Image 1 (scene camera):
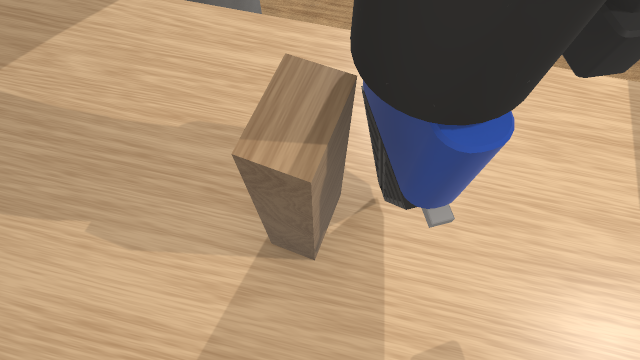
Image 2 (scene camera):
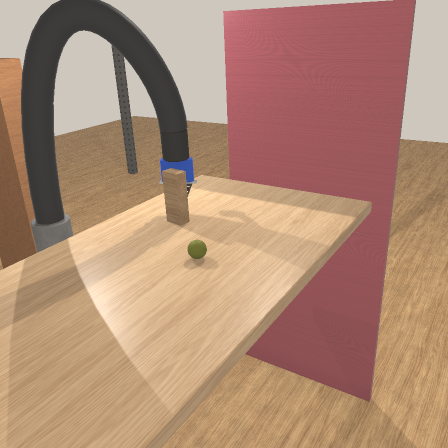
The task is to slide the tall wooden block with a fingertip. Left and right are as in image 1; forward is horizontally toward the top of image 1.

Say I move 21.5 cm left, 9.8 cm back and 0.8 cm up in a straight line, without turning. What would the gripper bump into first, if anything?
The tall wooden block
